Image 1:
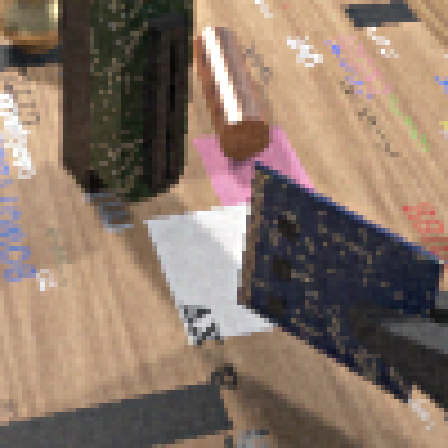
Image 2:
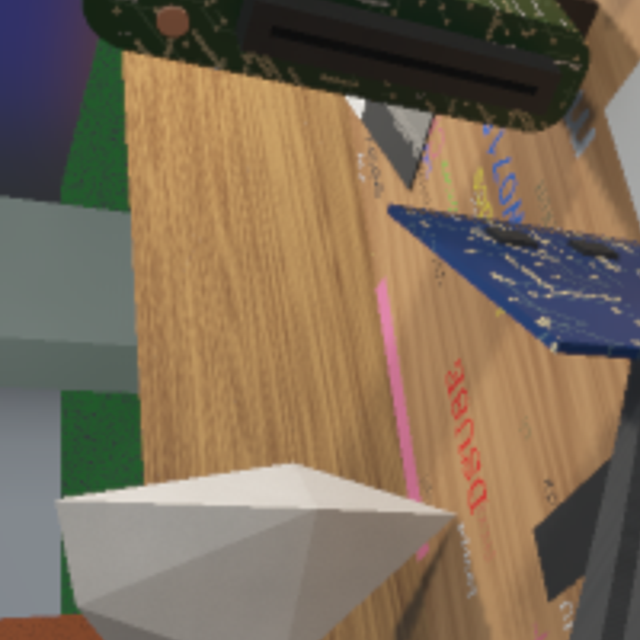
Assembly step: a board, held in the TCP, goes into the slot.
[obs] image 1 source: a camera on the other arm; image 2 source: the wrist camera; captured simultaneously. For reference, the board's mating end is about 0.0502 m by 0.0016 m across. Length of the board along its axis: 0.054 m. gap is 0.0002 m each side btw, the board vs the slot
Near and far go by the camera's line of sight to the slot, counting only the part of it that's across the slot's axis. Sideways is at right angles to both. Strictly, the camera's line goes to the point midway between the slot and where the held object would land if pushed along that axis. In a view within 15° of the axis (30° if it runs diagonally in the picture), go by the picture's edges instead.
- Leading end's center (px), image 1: [246, 234]
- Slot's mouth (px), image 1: [170, 111]
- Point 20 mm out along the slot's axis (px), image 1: [209, 150]
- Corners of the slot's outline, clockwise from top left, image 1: [171, 40], [177, 38], [169, 177], [164, 179]
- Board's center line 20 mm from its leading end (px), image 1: [309, 270]
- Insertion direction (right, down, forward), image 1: [-0.57, -0.50, 0.66]
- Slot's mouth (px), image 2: [413, 63]
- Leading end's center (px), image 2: [536, 230]
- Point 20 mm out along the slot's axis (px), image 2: [443, 121]
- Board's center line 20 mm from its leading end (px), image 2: [597, 270]
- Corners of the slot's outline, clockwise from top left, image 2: [273, 25], [537, 86], [533, 95], [270, 36]
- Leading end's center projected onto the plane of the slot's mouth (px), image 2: [459, 92]
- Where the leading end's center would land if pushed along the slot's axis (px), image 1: [158, 143]
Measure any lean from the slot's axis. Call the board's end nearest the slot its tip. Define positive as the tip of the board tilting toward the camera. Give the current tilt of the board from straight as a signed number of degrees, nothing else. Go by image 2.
-13.4
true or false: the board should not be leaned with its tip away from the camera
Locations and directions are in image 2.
true
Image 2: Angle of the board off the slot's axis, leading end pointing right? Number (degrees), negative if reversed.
-13.9
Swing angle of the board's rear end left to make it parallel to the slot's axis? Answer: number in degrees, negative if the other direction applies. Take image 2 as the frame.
+13.9
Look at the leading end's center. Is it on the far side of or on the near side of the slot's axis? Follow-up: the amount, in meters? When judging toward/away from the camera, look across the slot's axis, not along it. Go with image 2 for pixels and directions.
0.0098 m to the far side
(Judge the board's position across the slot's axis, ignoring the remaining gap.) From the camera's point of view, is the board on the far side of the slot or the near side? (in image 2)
The far side
